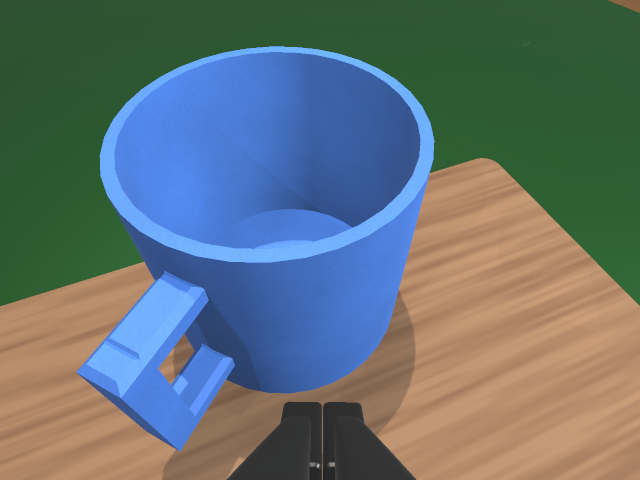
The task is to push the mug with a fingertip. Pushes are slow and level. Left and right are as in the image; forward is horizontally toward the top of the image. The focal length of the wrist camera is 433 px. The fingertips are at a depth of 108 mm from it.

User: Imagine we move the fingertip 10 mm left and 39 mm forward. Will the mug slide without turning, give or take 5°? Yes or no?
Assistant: Yes

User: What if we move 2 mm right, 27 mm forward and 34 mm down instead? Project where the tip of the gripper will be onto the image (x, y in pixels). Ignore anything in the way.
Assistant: (326, 378)

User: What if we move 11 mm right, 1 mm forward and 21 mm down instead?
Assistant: (358, 451)

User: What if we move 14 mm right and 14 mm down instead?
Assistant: (372, 448)

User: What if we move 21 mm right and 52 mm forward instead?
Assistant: (386, 264)

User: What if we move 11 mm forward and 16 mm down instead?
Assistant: (322, 409)

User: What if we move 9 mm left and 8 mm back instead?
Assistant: (286, 469)

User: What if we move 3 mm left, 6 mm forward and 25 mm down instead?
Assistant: (313, 435)

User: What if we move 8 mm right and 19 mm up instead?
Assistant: (360, 412)
